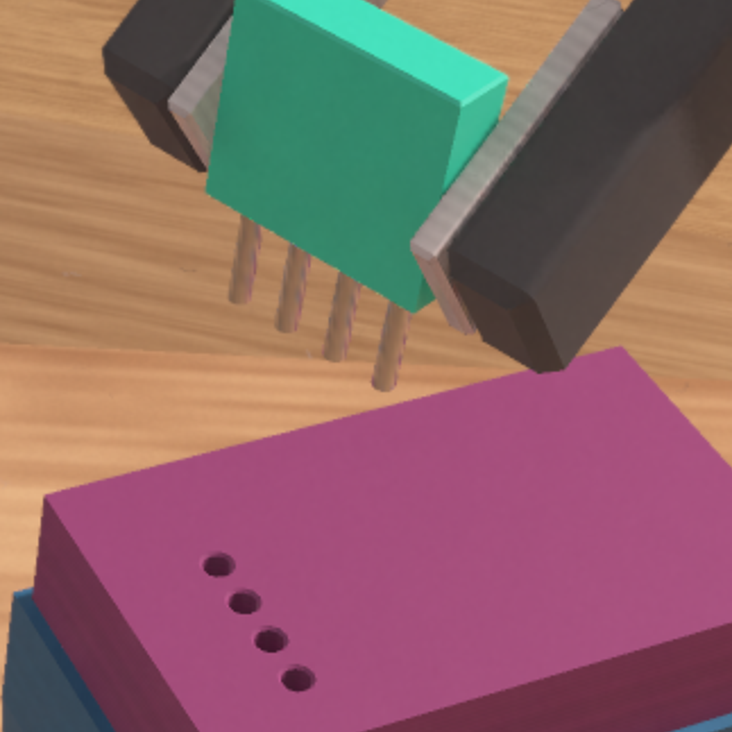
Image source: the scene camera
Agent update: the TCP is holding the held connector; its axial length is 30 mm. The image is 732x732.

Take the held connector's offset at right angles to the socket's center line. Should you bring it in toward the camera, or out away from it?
In toward the camera

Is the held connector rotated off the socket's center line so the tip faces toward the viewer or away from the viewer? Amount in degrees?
toward, 1 degree

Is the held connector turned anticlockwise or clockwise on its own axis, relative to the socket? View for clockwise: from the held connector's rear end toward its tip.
anticlockwise

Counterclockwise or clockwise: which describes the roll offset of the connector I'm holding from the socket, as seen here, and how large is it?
Counterclockwise, 23°.
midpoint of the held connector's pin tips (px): (310, 340)
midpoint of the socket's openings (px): (256, 620)
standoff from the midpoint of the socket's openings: 31.0 mm
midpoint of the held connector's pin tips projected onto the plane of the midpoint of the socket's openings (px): (258, 603)
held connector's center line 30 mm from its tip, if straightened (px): (369, 35)
